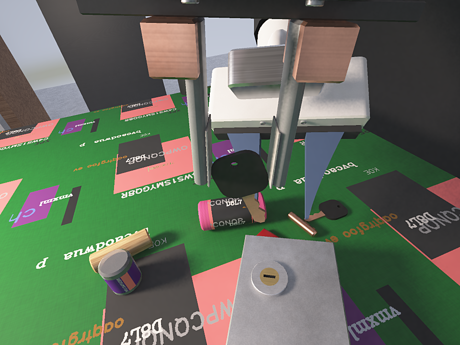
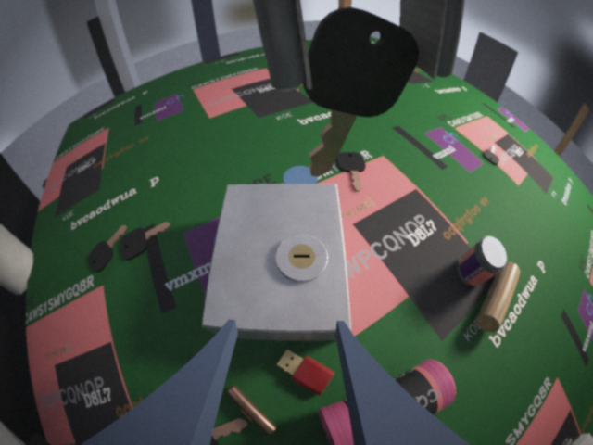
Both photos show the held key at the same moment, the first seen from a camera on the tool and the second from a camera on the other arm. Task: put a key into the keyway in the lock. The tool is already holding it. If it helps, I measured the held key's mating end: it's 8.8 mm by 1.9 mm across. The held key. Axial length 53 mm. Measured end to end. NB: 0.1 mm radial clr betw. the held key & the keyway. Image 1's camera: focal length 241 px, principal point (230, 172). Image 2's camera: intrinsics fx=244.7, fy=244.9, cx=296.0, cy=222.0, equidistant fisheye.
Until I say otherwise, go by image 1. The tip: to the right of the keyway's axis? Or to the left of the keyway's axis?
left
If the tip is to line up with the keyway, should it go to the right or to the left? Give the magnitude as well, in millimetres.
right, 3.4 mm
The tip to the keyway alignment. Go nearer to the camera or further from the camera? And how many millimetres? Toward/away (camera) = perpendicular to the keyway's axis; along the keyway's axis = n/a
nearer, 1.1 mm
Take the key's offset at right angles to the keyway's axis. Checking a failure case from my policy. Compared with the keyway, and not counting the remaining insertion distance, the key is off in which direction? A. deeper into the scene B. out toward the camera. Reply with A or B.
A
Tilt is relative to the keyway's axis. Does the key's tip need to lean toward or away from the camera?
It needs to lean toward the camera.
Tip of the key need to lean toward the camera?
Yes
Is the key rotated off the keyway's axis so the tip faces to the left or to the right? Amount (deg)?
right, 16 degrees
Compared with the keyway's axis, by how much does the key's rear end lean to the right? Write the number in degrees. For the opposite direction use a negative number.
-16
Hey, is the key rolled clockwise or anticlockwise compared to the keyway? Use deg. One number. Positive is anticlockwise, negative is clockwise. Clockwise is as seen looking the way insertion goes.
10
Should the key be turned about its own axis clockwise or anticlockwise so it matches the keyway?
clockwise
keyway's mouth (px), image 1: (269, 276)
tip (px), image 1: (262, 221)
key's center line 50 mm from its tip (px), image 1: (232, 159)
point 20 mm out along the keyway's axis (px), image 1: (269, 261)
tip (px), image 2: (314, 174)
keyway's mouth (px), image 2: (301, 256)
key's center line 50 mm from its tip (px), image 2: (379, 27)
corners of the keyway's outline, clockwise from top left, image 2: (293, 254), (310, 254), (310, 257), (293, 257)
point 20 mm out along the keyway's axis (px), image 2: (302, 237)
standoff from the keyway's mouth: 62.2 mm
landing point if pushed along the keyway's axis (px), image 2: (308, 257)
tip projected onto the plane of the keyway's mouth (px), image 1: (264, 274)
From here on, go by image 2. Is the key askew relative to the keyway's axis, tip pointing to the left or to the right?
left
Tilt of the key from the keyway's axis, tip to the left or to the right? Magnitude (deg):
left, 16 degrees
